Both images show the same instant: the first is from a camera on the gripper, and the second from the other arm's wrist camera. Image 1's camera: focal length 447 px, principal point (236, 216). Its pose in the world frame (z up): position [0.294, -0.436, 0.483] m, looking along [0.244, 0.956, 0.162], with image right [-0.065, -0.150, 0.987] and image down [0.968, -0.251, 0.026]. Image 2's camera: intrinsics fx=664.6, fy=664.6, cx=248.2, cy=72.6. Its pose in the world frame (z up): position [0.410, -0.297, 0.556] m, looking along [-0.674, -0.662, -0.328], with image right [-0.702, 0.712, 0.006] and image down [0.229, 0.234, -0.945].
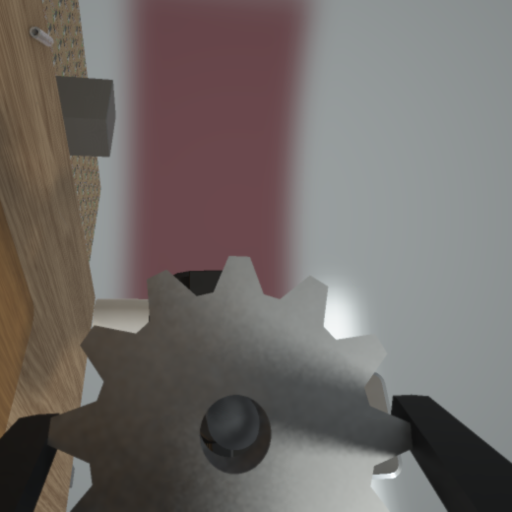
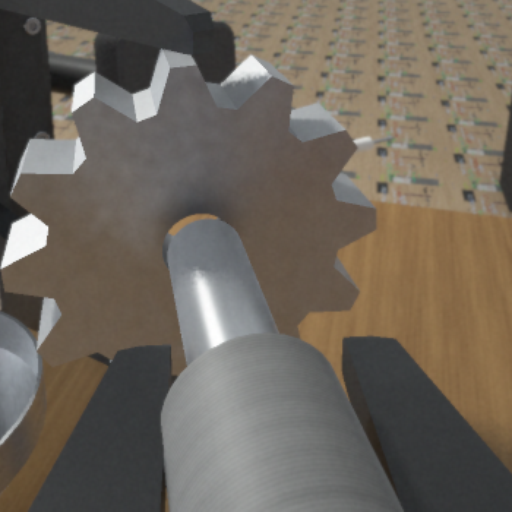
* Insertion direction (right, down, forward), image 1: [-0.09, 0.32, 0.94]
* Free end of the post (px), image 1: (235, 418)
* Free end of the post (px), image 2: (205, 253)
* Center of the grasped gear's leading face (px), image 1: (229, 423)
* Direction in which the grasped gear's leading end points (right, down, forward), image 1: [-0.09, 0.32, 0.94]
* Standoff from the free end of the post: 4.4 mm
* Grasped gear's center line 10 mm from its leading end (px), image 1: (233, 430)
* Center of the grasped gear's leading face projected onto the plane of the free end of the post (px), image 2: (203, 262)

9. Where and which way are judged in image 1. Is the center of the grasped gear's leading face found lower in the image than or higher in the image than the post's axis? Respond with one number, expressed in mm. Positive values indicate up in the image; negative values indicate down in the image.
-0.3

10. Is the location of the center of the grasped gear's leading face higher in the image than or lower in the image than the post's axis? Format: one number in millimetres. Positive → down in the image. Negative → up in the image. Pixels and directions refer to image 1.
+0.3
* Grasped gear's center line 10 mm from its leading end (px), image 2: (191, 218)
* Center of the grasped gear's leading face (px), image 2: (199, 248)
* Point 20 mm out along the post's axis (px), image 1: (245, 432)
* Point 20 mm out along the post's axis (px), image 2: (188, 196)
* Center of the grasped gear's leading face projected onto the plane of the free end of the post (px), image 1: (227, 420)

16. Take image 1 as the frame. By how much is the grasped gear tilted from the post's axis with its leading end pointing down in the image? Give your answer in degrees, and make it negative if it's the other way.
0
